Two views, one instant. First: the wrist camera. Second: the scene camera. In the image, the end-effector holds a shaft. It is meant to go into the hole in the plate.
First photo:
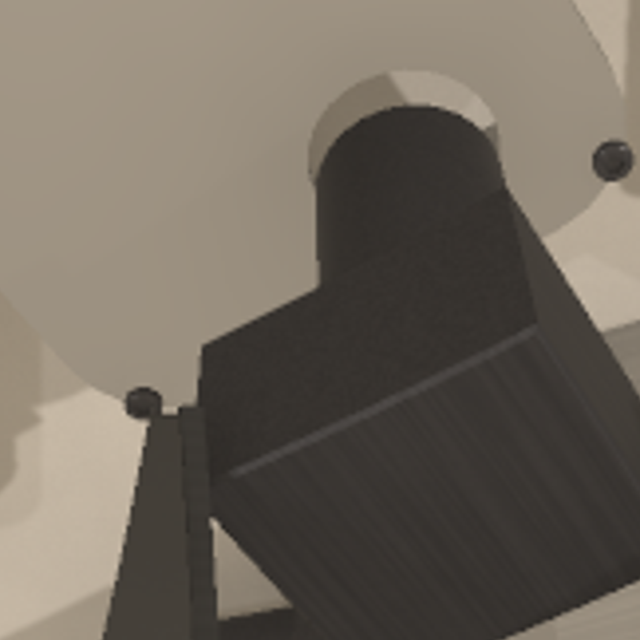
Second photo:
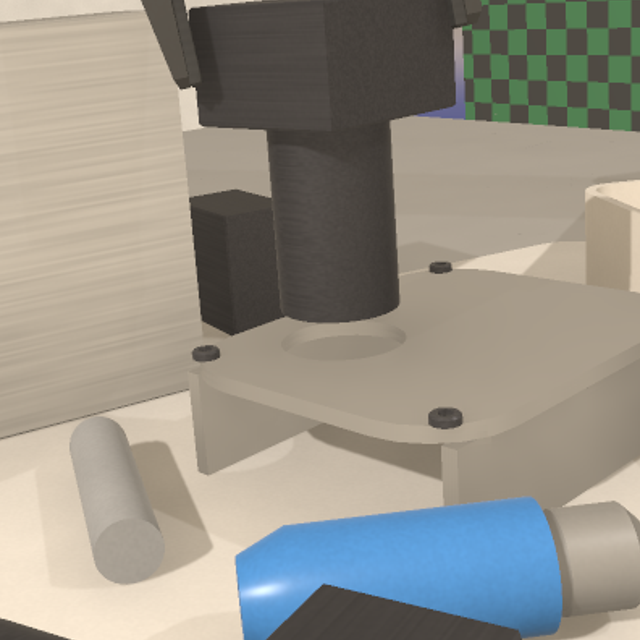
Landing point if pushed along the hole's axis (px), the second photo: [342, 339]
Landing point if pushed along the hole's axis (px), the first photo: [405, 158]
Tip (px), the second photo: [340, 305]
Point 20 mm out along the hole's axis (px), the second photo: [336, 235]
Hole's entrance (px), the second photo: [343, 339]
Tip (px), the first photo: [409, 188]
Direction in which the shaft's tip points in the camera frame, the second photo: [0.08, 0.96, 0.26]
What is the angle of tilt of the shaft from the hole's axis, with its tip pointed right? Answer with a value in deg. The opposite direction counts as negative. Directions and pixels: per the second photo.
0
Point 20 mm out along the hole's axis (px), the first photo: [416, 251]
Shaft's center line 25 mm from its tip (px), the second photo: [331, 172]
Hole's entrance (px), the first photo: [404, 156]
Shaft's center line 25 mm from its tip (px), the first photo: [426, 318]
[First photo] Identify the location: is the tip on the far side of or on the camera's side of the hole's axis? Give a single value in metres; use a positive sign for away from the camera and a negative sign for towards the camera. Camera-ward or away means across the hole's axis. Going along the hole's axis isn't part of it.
0.0002
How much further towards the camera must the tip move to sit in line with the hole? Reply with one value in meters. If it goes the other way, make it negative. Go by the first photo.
0.0002
